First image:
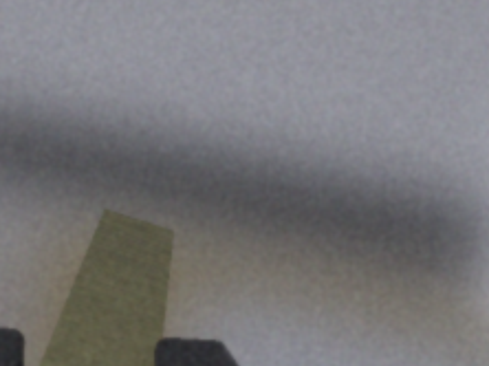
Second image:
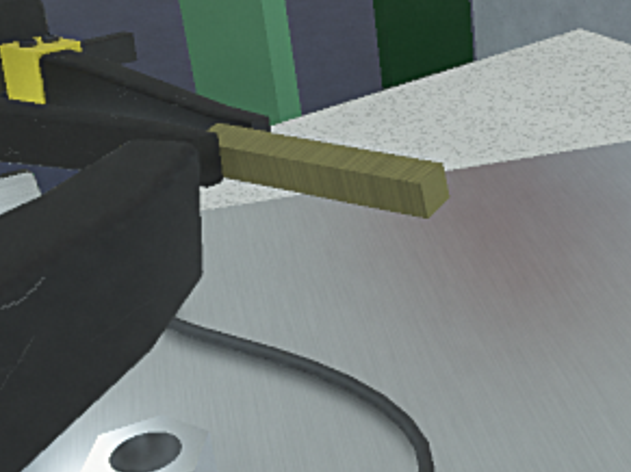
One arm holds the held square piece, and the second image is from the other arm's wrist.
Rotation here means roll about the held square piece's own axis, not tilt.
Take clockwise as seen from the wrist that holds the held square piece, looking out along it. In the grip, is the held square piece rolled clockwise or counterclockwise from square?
clockwise
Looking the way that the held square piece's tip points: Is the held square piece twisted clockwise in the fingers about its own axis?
yes
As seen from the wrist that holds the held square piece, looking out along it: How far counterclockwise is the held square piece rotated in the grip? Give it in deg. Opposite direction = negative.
-14
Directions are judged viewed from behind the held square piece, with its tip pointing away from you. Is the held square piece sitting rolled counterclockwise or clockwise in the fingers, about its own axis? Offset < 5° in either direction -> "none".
clockwise
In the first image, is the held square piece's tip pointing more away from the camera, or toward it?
away
